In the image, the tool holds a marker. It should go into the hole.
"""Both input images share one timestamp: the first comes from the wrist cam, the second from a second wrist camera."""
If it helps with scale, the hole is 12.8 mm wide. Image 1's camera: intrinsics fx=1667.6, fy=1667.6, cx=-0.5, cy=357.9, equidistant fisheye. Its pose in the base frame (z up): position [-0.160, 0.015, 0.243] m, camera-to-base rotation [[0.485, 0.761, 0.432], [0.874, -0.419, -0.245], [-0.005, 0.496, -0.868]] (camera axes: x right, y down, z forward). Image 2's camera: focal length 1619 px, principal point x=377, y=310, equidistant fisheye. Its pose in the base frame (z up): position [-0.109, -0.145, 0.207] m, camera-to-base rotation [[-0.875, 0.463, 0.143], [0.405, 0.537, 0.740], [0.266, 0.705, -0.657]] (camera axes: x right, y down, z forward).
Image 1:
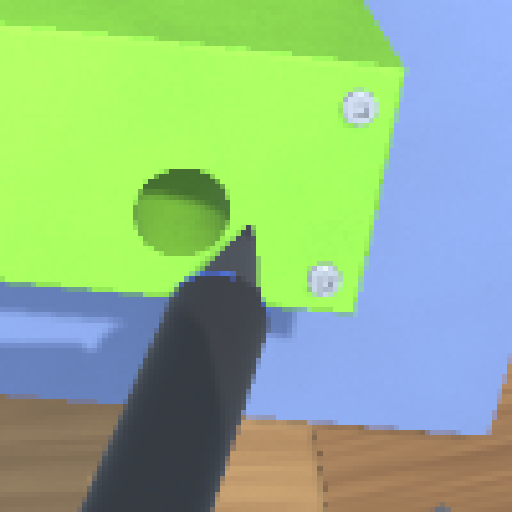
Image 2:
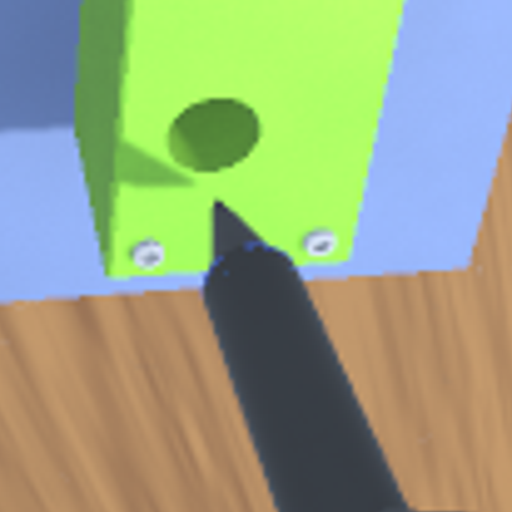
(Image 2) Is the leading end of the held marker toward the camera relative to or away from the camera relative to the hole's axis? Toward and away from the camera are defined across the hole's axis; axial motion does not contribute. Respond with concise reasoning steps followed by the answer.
Image 2: leading end at x=217, y=202, hole at x=213, y=135
Image 1: leading end at x=249, y=228, hole at x=182, y=213
Let g be the gap along the axis, d the offset away from image 2's camera, and s the offset to the right in image 2
s ≈ -2.1 mm
In image 2 it looks 8.8 mm out along the axis: 0.66 g + 0.75 d + 0.01 s = 8.8
In image 1 it looks 8.1 mm across the axis (right is positive): 1.0 d + 0.02 s = 8.1
Solving: g = 4.1 mm, d = 8.1 mm
=> Away
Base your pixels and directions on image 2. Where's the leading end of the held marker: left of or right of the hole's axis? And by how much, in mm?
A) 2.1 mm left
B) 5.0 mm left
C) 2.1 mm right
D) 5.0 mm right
A
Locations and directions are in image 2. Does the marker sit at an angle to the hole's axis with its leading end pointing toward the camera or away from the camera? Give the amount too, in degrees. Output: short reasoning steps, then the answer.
Leading end at x=217, y=202
50 mm back along its center line: x=297, y=401
If it were straight, that would be at x=305, y=491
The difference has a component of 74.4 px toward the camera
At about 5.44 px/mm, that's 74.4 / 5.44 = 13.7 mm
Its rear end leans asin(13.7 / 50) = 16° that way, so its leading end points away from the camera
=> Away, 16°
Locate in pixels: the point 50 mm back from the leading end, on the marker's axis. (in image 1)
x=175, y=435
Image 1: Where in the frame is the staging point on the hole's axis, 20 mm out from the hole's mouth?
x=197, y=283
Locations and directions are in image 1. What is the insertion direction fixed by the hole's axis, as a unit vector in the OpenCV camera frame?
[0.01, -0.50, 0.87]
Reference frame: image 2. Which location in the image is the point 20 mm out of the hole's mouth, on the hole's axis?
x=245, y=236
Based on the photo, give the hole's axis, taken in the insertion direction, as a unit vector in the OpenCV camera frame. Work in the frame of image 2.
[-0.27, -0.71, 0.66]
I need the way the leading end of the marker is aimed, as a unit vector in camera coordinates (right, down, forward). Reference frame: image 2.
[-0.26, -0.49, 0.83]
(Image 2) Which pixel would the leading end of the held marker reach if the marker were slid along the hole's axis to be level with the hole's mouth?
x=211, y=182
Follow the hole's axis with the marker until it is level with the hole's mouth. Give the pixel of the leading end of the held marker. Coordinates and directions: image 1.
x=245, y=215
